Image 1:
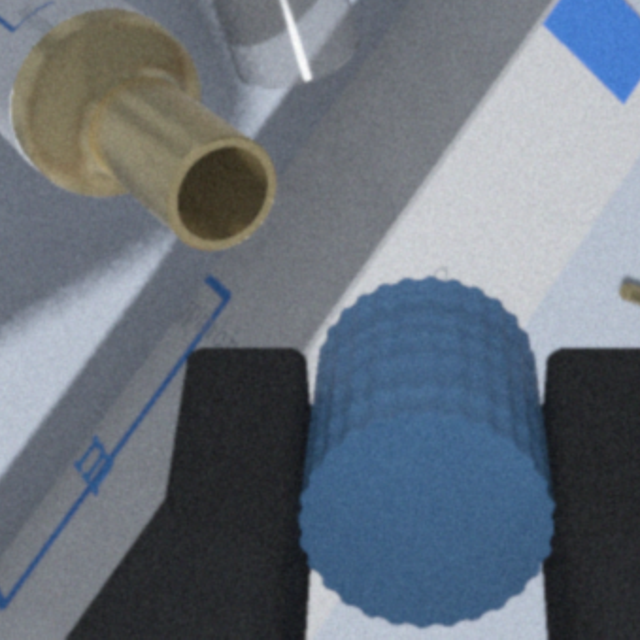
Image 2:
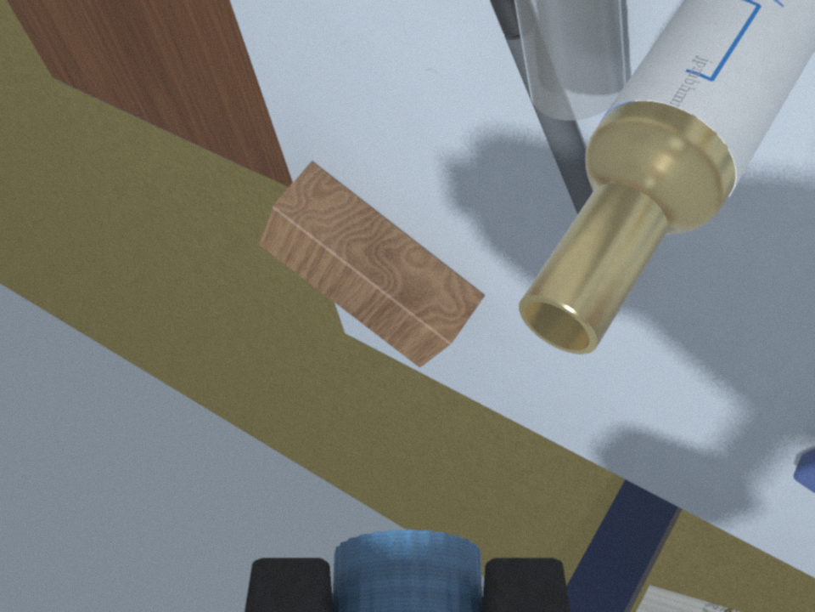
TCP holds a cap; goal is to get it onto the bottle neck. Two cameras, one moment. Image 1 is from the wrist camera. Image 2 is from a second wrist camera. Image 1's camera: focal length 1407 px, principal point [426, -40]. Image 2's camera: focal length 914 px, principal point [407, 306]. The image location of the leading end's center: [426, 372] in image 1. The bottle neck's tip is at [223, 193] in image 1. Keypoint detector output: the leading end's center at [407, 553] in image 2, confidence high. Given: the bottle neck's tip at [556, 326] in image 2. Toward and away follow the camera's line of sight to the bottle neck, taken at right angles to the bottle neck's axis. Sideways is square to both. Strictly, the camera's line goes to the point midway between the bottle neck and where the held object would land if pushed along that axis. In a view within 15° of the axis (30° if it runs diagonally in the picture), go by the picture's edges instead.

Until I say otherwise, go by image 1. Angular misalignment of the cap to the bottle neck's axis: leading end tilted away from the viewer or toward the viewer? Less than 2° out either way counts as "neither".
away
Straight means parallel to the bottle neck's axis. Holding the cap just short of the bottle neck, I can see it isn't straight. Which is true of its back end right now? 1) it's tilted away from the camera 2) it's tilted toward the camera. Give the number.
2
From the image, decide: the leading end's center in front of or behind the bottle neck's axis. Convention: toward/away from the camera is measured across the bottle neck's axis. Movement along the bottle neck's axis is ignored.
behind
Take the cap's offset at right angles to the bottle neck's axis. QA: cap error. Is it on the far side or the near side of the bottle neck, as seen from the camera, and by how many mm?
Far side, 1.3 mm
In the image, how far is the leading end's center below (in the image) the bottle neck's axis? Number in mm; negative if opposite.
1.0
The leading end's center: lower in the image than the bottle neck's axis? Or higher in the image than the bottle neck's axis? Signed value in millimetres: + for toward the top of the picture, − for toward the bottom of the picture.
-1.0
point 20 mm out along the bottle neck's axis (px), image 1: [332, 280]
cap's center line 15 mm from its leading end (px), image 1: [426, 517]
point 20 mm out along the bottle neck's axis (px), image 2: [472, 458]
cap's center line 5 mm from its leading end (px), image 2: [407, 600]
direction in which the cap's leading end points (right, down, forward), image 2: [0.00, -0.85, 0.53]
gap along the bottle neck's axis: 33.3 mm
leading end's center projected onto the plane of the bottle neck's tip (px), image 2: [557, 320]
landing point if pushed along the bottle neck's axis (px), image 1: [225, 209]
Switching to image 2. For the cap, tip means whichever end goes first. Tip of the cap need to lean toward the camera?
Yes
